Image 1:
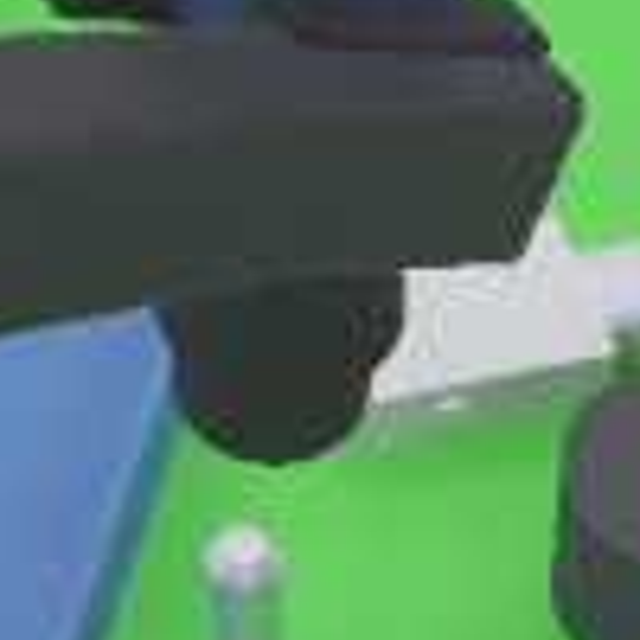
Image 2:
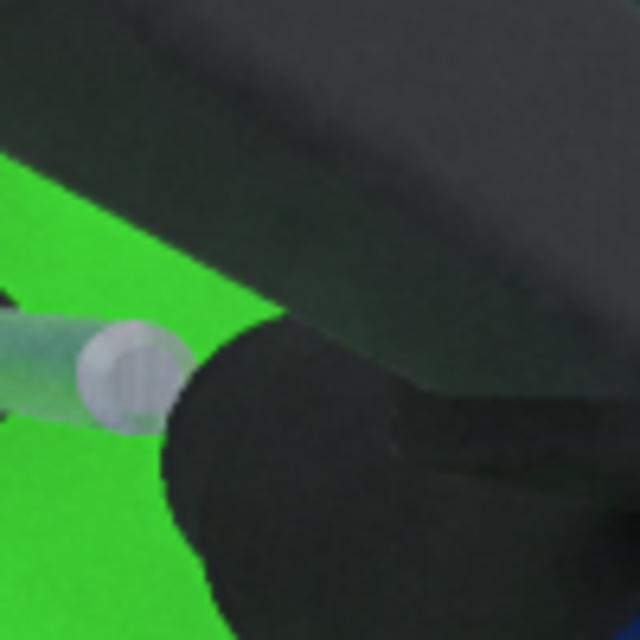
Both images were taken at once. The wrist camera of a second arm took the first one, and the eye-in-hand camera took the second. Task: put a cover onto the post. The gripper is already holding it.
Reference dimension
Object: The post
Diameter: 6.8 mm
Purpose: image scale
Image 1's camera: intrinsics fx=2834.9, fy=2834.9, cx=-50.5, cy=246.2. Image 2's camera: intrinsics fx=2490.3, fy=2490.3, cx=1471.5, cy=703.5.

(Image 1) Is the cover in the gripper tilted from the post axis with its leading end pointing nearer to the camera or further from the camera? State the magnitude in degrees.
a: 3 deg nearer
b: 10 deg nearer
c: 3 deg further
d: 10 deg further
d
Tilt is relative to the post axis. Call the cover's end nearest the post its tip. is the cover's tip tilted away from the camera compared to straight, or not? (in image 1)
yes
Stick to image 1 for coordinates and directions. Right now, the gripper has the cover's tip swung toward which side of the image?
Left
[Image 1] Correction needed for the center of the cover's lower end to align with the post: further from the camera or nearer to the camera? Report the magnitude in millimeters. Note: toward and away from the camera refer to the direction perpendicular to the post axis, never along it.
1.8 mm further
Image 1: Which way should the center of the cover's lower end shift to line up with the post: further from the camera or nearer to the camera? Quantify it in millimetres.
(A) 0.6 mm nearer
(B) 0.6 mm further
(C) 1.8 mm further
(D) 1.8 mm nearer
C
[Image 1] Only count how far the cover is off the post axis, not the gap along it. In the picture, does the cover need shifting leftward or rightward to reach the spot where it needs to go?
It needs shifting leftward.
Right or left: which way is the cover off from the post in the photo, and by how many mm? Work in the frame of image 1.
Right, 2.8 mm
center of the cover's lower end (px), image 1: (269, 379)
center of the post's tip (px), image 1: (243, 546)
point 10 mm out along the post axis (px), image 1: (240, 476)
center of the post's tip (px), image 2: (146, 379)
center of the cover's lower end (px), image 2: (326, 459)
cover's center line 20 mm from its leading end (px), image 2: (467, 562)
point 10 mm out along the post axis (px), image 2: (203, 387)
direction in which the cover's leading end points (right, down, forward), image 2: [-0.65, -0.31, 0.69]
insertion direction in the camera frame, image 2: [-0.70, -0.13, 0.71]
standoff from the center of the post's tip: 24.9 mm
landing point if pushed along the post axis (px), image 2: (171, 432)
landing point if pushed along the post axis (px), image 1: (276, 562)
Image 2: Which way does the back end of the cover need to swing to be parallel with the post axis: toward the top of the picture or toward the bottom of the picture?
up
